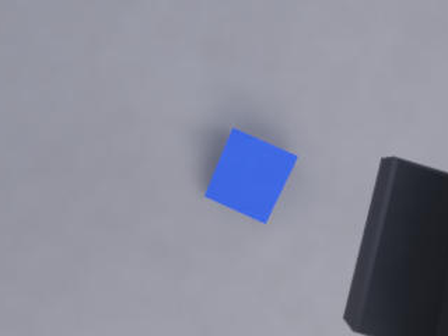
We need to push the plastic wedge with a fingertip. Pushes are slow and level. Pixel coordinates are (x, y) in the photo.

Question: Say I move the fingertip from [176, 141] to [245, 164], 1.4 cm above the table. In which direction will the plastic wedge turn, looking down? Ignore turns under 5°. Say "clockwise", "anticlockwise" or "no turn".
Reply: no turn
